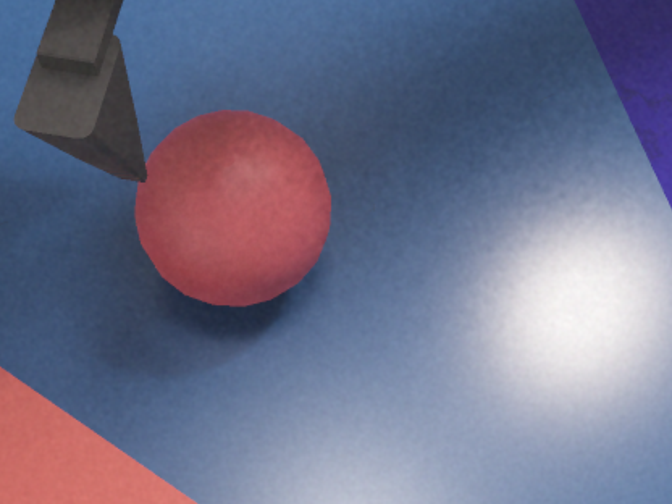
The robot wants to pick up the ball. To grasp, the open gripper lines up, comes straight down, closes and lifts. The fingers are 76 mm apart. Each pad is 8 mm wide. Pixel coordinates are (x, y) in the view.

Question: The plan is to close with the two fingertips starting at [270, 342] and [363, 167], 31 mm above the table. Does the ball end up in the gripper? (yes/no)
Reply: no
